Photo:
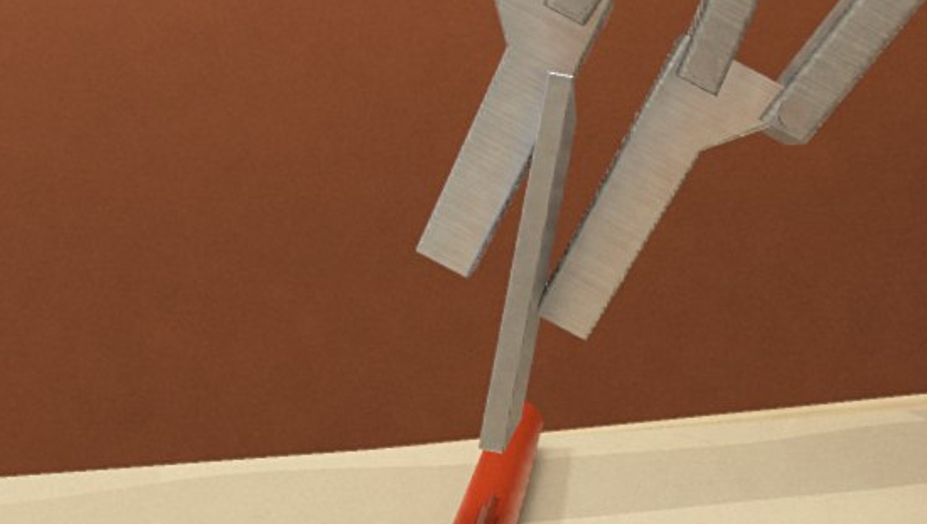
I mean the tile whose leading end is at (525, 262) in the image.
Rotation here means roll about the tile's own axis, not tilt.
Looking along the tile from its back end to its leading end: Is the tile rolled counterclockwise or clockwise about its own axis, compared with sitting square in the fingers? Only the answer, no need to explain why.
clockwise
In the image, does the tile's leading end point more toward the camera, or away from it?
toward
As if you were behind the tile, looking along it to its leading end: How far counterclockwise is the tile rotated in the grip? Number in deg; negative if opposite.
-17.3
